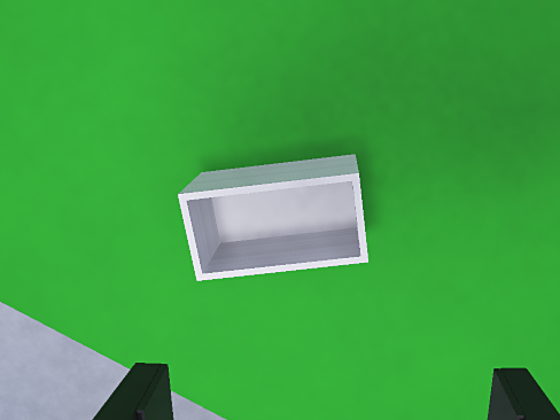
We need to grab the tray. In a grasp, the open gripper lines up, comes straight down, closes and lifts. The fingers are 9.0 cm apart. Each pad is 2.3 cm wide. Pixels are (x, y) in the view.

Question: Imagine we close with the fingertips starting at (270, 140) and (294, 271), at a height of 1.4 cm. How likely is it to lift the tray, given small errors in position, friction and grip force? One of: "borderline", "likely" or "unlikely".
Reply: likely
